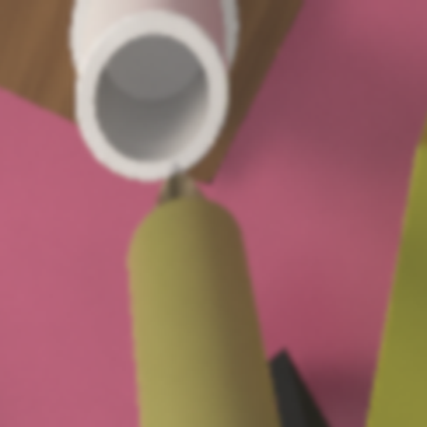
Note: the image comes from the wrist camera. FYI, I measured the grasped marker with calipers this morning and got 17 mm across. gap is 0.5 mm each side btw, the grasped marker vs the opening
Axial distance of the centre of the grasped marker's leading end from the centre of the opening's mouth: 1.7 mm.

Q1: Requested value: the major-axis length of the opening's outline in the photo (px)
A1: 131
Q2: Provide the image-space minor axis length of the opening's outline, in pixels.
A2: 115
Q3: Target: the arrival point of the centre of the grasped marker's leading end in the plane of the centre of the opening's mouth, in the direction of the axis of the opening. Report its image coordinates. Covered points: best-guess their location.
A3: (174, 163)
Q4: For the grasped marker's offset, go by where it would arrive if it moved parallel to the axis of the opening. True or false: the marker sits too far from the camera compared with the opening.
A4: True
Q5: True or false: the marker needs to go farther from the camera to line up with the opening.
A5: False
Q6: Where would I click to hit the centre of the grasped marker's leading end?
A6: (174, 168)
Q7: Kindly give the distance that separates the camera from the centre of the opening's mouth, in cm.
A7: 20.1 cm
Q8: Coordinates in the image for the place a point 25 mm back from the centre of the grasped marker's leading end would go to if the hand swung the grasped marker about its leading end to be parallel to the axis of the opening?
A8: (173, 251)
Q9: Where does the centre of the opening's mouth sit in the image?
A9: (151, 101)
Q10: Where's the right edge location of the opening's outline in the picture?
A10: (210, 99)
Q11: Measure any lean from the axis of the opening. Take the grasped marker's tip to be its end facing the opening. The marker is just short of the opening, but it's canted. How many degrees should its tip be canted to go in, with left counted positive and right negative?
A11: -4°
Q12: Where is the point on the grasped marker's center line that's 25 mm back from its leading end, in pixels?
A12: (185, 253)
